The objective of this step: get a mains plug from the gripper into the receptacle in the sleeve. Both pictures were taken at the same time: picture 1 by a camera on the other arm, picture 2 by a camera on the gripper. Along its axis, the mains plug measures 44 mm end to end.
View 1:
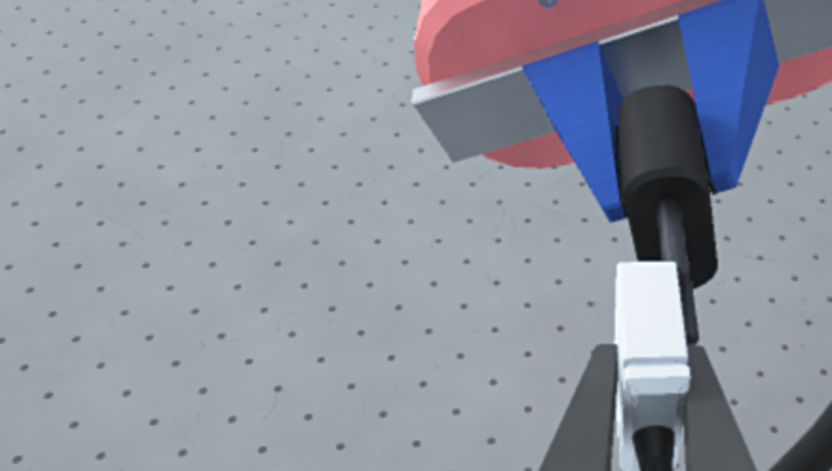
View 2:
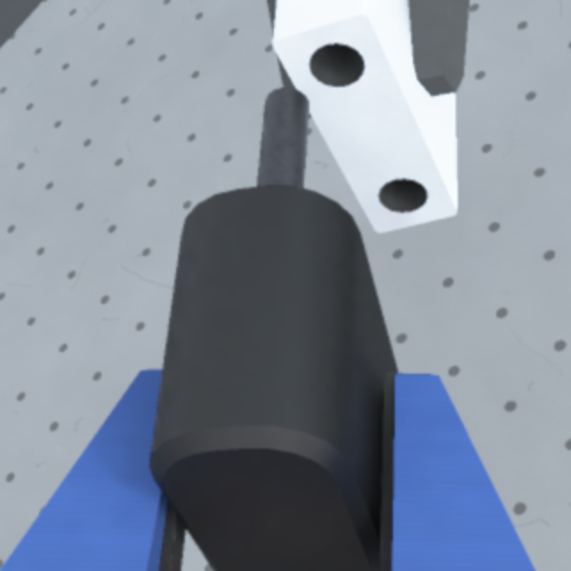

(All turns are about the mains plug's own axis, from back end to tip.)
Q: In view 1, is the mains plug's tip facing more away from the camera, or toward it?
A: Toward
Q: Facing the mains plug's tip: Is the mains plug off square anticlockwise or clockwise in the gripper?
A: Clockwise
